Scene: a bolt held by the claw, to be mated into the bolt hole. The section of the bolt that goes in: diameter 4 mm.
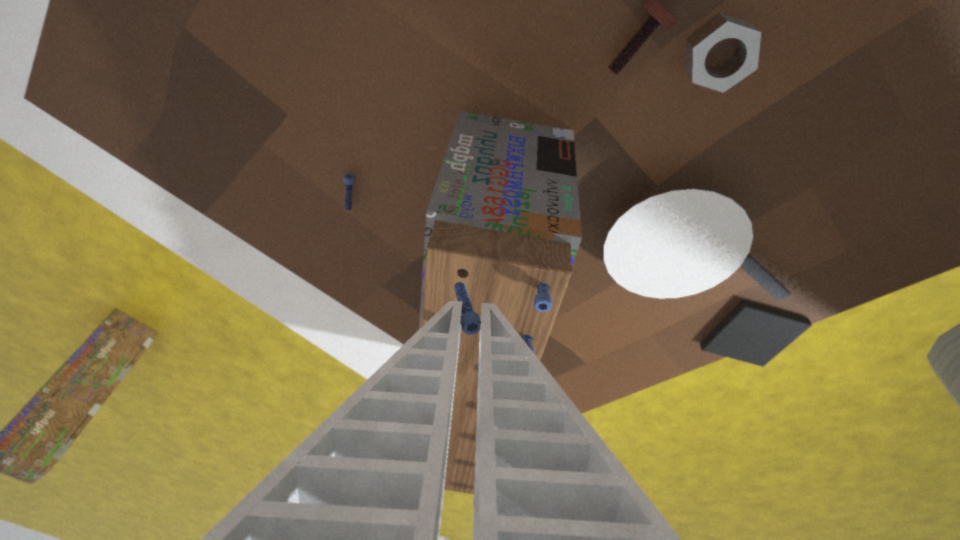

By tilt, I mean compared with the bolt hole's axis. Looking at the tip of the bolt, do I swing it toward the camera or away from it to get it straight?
Toward

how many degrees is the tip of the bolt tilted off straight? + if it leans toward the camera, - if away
-14°

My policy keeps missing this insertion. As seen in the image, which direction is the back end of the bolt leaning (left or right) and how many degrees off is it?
Right, 16 degrees

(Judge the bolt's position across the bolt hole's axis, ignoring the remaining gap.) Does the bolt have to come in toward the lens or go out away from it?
out
